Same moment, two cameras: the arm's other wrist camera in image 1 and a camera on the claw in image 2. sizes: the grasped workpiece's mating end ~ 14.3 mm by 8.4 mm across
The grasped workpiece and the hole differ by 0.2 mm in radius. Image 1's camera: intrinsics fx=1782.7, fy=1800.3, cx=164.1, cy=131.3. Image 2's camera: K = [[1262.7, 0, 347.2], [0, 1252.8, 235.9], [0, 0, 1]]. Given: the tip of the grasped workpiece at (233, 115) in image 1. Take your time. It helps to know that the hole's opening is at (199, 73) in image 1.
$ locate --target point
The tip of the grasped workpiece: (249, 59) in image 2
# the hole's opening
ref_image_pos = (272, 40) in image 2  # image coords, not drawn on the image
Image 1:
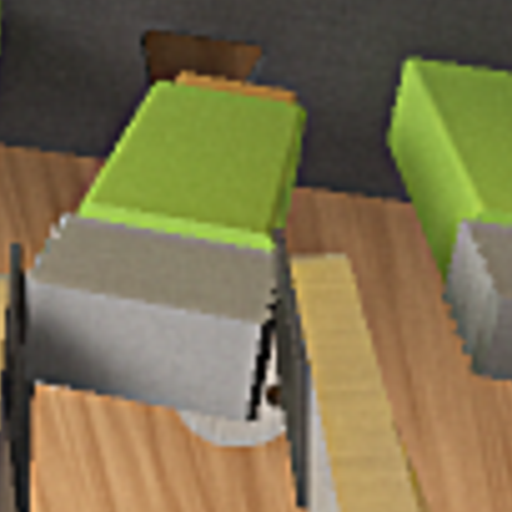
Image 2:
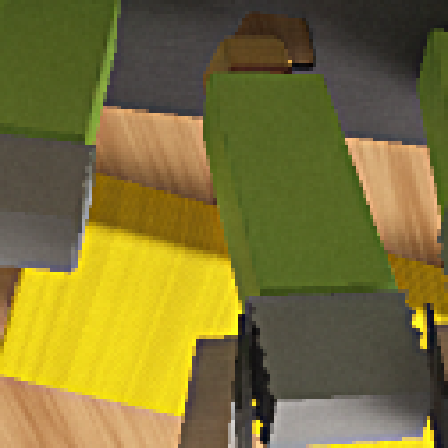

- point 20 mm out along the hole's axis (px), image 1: (208, 134)
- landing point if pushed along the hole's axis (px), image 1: (228, 86)
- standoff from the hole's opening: 9.7 mm
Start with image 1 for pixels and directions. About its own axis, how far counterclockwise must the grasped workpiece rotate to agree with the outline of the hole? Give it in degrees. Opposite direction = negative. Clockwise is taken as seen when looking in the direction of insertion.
-2
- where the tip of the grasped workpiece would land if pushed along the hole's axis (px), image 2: (250, 30)
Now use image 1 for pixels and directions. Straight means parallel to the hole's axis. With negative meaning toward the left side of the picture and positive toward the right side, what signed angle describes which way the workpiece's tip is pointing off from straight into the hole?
+9°
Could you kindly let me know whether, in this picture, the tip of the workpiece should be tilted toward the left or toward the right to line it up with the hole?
The tip should be tilted toward the left.
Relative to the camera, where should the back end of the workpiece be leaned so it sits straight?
Away from the camera
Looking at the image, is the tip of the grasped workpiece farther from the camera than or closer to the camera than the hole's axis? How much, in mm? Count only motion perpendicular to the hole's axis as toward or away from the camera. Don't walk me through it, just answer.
farther, 2.4 mm
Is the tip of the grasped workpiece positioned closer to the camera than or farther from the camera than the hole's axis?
farther
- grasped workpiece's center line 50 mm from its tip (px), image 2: (312, 280)
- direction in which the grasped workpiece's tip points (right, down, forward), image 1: [0.14, -0.26, 0.96]
